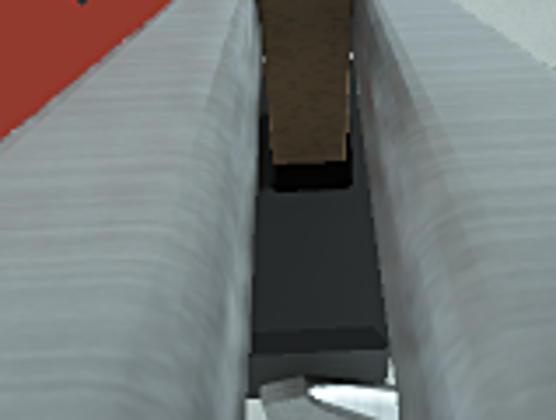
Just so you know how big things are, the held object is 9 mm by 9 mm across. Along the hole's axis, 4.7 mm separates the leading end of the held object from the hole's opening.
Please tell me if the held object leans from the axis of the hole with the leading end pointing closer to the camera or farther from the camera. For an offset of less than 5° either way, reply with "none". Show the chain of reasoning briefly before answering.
If it were straight, the held object would be seen about 18° from end-on
It's seen about 18° from end-on
Its tail end leans 18 - 18 = 0°
Answer: none
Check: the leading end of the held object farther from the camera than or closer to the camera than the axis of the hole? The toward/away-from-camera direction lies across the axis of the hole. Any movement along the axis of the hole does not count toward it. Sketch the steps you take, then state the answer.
Leading end at (308, 127), hole at (310, 150)
Gap along the axis ≈ 4.7 mm
Pushed straight in, it lands at (308, 139)
Its miss has a component of 11.7 px farther from the camera
Scale that way ≈ 7.63 px/mm
Offset = 11.7 / 7.63 = 1.5 mm
Answer: farther
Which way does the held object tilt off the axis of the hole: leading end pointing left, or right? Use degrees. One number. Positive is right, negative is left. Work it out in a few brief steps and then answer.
Leading end at (308, 127)
30 mm back along its center line: (305, 37)
If it were straight, that would be at (304, 37)
The difference has a component of 1.8 px right
At about 9.4 px/mm, that's 1.8 / 9.4 = 0.2 mm
Its tail end leans asin(0.2 / 30) = 0° that way
Answer: 0
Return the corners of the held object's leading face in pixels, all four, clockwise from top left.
(270, 94), (342, 91), (346, 160), (273, 164)
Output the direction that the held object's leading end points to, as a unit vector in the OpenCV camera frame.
[-0.02, 0.45, 0.89]
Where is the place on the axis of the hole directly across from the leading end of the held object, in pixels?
(309, 139)
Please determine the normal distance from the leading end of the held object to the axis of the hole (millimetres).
1.5
